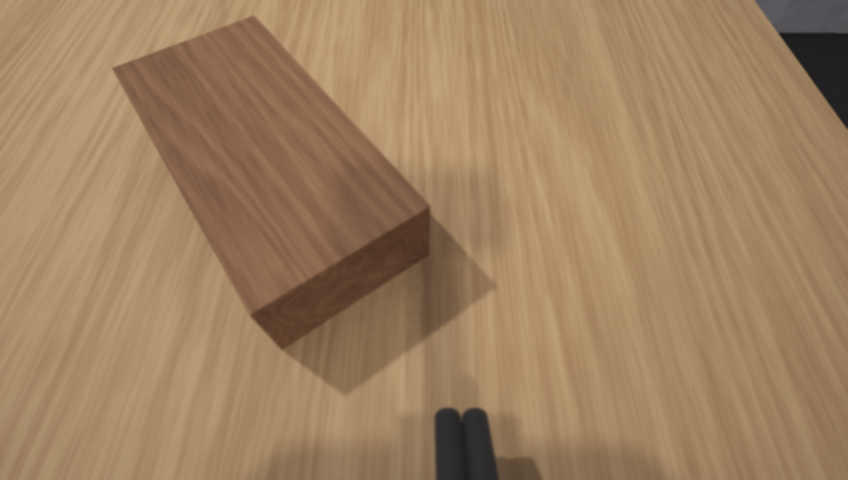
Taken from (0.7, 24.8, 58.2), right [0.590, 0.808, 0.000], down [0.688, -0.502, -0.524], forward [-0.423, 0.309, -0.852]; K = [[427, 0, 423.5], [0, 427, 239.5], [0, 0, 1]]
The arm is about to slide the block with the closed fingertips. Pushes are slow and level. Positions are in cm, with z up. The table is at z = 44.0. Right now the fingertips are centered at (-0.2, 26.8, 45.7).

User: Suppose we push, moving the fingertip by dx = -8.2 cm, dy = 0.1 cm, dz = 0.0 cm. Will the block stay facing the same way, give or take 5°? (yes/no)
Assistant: yes

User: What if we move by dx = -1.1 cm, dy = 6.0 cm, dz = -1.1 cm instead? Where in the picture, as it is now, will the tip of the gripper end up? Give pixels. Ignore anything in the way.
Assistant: (572, 290)
